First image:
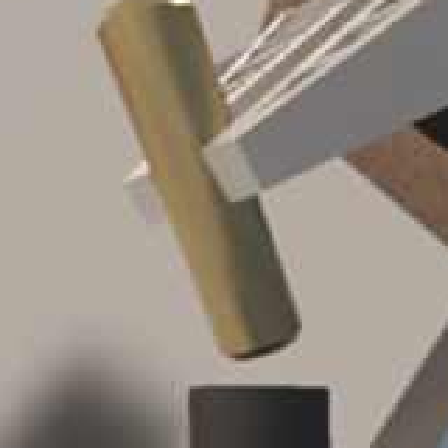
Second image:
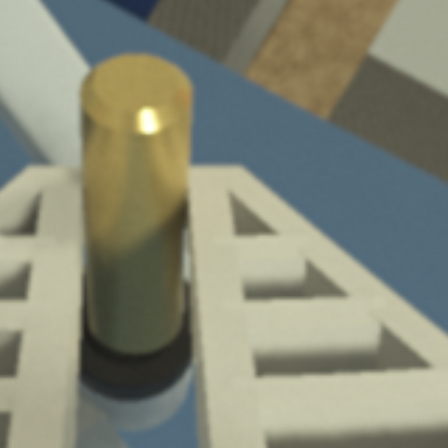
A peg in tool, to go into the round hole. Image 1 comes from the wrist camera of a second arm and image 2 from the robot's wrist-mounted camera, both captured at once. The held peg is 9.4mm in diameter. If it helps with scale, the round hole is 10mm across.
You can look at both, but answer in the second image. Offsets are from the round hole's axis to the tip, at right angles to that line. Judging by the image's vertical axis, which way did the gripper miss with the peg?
Down
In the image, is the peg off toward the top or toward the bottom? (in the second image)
Bottom
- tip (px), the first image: (265, 349)
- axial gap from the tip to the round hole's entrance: 4.1 mm
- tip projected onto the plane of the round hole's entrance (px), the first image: (265, 387)
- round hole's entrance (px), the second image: (128, 318)
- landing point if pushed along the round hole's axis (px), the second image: (135, 330)
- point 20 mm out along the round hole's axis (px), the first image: (258, 197)
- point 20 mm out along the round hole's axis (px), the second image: (126, 273)
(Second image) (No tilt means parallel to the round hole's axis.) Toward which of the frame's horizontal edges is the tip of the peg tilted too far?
Toward the bottom edge
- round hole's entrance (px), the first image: (260, 387)
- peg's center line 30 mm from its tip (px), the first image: (156, 47)
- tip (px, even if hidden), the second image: (134, 322)
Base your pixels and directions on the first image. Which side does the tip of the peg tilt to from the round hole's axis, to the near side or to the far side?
far side
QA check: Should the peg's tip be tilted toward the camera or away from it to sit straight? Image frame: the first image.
The tip should be tilted 16° toward the camera.
